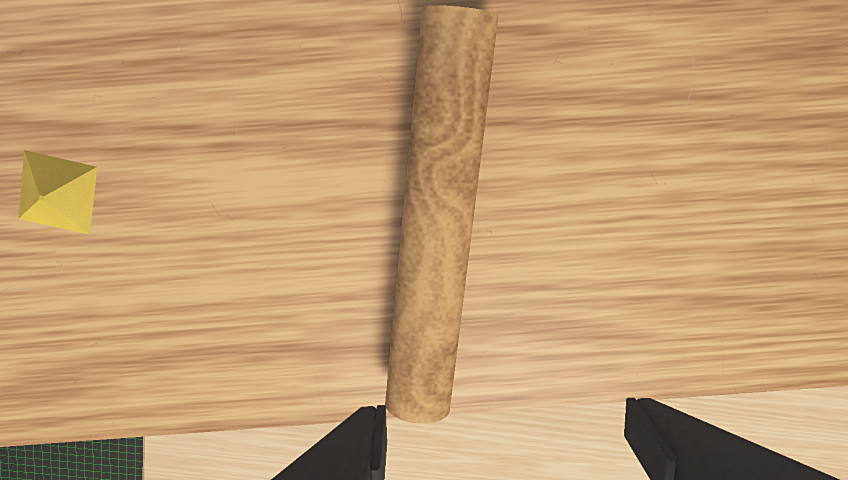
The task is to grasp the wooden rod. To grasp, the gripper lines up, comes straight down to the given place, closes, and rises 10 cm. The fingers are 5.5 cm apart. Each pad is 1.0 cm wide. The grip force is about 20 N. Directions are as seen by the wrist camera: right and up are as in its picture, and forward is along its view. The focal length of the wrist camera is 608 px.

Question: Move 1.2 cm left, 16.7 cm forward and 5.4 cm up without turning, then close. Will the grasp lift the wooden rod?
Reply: Yes

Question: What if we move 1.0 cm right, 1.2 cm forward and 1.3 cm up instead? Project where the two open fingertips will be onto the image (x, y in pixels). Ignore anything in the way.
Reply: [429, 356] and [648, 350]

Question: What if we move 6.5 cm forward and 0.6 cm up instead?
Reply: [398, 346] and [561, 341]
